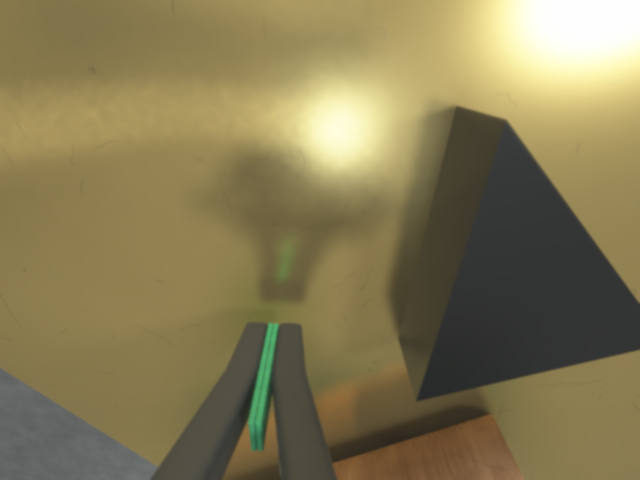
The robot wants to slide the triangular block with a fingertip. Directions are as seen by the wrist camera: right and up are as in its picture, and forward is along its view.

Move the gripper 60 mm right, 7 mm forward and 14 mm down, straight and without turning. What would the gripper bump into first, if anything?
The triangular block
